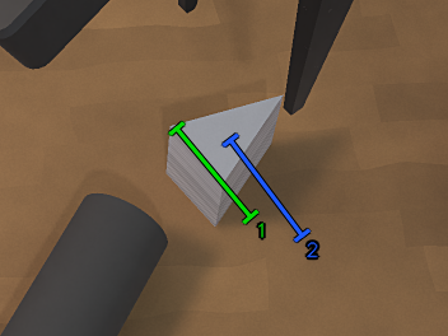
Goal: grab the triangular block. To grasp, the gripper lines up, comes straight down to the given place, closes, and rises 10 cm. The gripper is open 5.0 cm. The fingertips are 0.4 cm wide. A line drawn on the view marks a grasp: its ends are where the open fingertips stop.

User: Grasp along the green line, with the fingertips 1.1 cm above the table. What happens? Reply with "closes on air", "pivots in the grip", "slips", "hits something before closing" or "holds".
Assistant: holds
